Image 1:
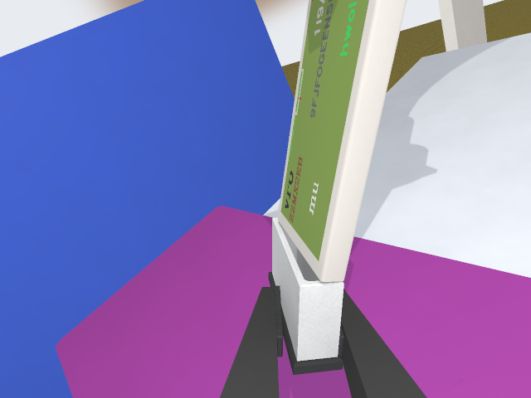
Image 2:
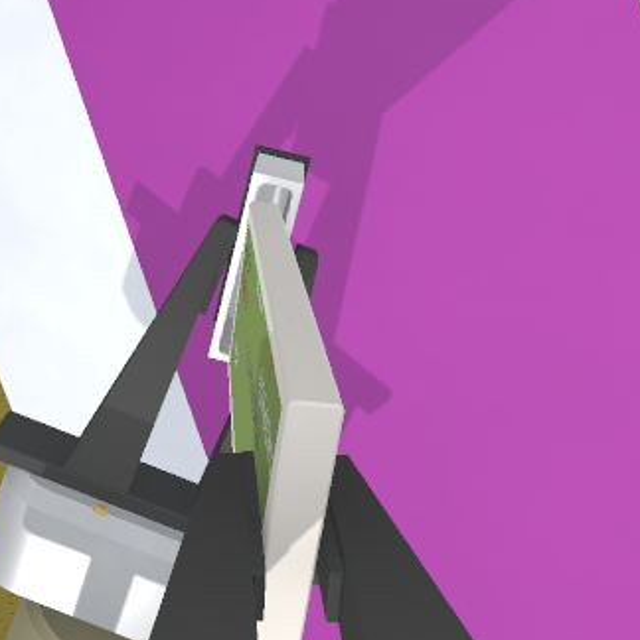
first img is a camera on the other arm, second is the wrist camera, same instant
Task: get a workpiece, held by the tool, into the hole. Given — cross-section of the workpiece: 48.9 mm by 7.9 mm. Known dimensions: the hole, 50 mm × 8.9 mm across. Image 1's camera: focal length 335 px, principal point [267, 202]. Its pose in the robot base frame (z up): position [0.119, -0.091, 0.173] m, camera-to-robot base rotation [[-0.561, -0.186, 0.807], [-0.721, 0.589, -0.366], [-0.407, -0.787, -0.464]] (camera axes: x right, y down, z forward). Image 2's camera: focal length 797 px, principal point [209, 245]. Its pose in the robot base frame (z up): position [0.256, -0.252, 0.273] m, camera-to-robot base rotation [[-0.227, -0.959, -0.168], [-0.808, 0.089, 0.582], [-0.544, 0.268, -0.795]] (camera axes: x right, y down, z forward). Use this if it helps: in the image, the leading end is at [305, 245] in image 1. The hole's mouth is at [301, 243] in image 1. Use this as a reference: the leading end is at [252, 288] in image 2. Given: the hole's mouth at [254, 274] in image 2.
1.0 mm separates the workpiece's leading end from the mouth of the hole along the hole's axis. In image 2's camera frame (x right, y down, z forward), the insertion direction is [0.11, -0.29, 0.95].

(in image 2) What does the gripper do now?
Tilt the workpiece's back end 7° left, pivoting on its leading end. Roll it 6° clockwise, as seen from its back end. Shift the workpiece 3.7 mm to the near side. Then slide it straight in.
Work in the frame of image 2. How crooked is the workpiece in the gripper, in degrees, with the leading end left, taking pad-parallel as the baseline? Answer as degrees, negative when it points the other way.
0
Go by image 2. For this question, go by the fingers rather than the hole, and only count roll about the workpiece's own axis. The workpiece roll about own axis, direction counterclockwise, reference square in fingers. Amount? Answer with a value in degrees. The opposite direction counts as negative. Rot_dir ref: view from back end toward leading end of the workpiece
-5
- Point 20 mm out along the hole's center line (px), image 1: [303, 192]
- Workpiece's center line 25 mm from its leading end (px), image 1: [316, 179]
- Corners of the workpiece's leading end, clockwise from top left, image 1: [278, 219], [293, 220], [343, 281], [321, 282]
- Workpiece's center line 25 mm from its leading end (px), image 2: [258, 327]
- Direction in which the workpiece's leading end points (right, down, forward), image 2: [0.00, -0.32, 0.95]
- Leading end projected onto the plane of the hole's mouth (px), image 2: [252, 287]
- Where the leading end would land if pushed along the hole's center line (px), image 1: [304, 247]
